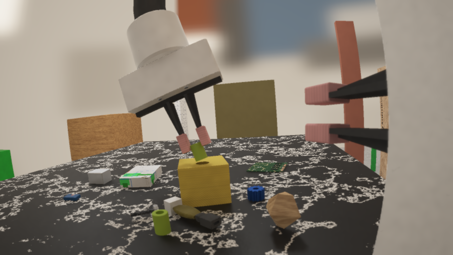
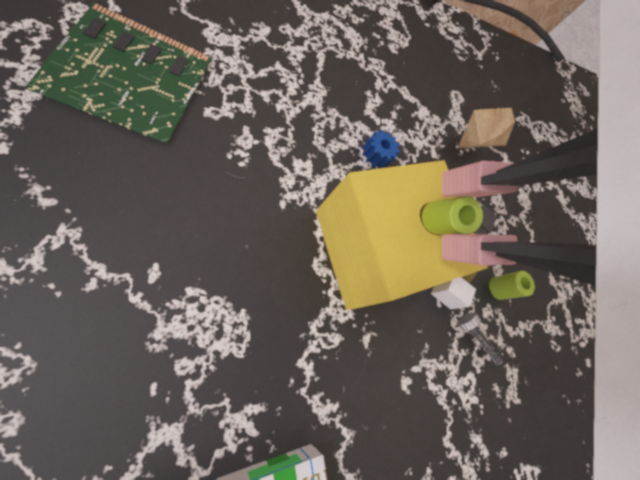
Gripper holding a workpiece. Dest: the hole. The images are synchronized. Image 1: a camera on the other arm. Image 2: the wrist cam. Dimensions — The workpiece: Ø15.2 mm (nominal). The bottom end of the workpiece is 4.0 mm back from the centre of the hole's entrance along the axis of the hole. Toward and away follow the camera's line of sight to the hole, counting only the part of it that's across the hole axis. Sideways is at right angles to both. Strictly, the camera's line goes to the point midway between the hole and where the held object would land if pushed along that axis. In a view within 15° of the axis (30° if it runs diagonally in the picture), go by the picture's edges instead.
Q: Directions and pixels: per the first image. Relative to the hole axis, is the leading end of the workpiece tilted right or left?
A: right
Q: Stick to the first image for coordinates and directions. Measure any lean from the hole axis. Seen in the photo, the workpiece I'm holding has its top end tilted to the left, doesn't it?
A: Yes
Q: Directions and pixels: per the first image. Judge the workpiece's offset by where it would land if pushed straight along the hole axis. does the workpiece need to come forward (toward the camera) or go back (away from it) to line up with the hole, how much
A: forward, 2 mm
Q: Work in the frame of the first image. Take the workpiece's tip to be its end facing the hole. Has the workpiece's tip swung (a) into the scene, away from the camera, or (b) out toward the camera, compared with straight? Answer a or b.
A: b
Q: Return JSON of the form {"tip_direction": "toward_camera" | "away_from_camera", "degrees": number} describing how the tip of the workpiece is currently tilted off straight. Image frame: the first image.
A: {"tip_direction": "toward_camera", "degrees": 9}
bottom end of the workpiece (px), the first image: (201, 159)
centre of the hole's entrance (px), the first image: (202, 162)
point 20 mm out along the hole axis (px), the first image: (201, 146)
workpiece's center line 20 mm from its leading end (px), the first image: (195, 143)
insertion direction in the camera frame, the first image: [0.07, 0.99, 0.07]
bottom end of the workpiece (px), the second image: (436, 217)
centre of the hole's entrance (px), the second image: (434, 218)
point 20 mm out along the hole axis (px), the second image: (465, 202)
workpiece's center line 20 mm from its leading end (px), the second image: (467, 215)
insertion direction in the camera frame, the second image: [-0.35, 0.29, 0.89]
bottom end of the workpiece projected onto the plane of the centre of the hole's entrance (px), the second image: (431, 220)
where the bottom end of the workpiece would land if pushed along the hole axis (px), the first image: (202, 162)
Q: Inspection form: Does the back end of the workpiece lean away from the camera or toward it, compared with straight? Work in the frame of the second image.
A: The back end leans 13° toward the camera.
